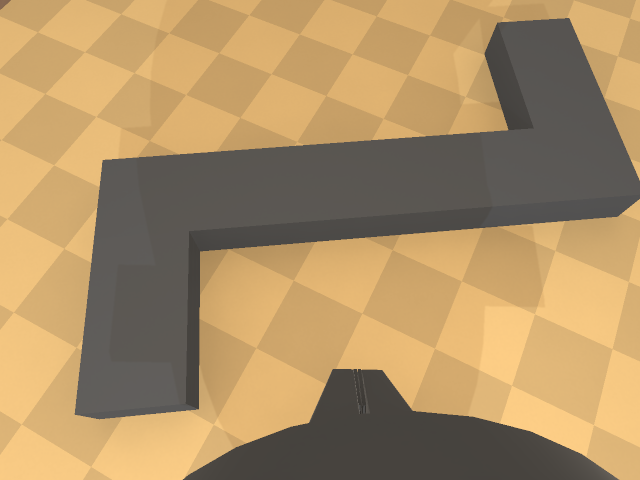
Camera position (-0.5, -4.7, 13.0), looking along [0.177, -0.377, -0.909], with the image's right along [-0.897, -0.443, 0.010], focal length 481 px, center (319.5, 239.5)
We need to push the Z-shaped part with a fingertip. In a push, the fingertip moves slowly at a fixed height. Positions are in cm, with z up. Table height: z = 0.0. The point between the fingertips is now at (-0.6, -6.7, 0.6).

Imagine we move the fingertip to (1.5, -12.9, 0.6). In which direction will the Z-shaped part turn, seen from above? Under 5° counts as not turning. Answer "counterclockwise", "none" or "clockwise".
none

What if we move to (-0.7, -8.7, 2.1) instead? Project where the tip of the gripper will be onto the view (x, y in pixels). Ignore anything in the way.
(397, 298)
